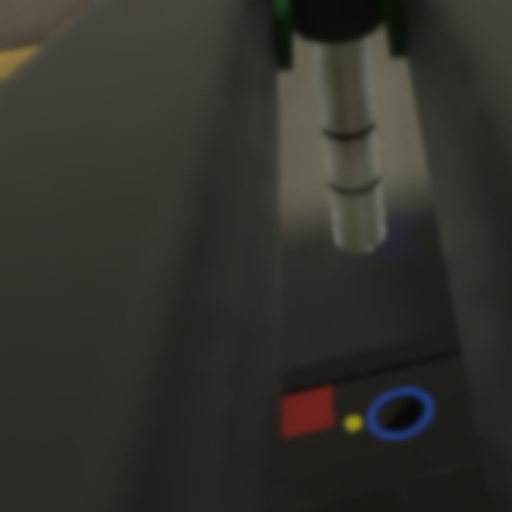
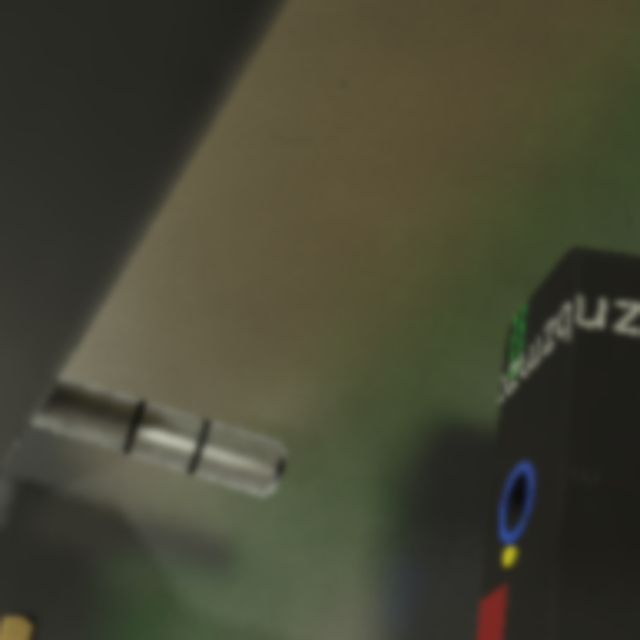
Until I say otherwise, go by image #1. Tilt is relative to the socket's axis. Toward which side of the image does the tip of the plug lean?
Left
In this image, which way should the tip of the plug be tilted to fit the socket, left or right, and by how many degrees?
Right, 7 degrees
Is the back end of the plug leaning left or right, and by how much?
Right, 7°
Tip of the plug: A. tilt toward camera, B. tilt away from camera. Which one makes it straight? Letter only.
A
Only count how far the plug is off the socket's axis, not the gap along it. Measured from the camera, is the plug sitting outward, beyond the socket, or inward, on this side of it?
Outward
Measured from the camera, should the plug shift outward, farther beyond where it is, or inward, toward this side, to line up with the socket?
Inward
